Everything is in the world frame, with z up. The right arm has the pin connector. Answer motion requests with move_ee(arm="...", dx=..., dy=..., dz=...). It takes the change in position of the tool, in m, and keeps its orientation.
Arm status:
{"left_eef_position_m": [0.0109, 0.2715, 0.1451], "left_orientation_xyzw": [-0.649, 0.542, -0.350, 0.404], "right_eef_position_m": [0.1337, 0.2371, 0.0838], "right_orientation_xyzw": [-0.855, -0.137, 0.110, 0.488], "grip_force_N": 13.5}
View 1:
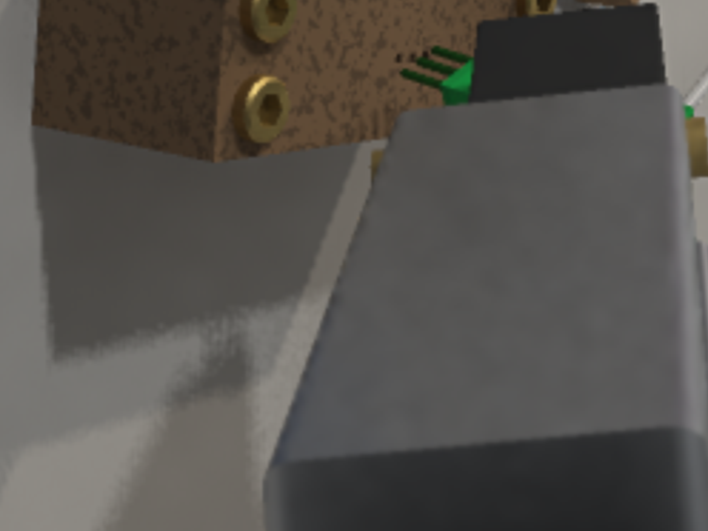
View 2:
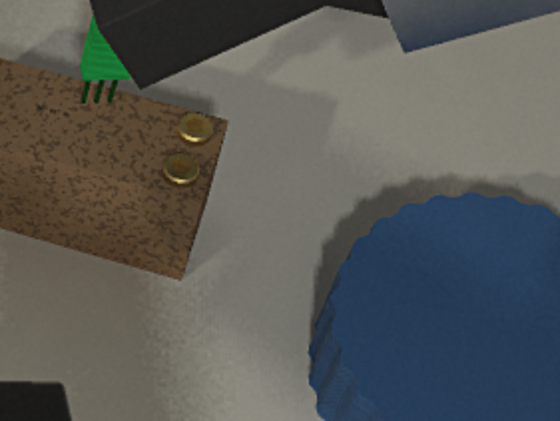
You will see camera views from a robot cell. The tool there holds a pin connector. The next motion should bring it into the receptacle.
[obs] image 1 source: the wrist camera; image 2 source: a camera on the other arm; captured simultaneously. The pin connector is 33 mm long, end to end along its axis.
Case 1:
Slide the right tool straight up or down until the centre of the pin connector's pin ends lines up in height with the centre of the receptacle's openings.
move_ee(arm="right", dx=0.0000, dy=0.0000, dz=-0.0065)
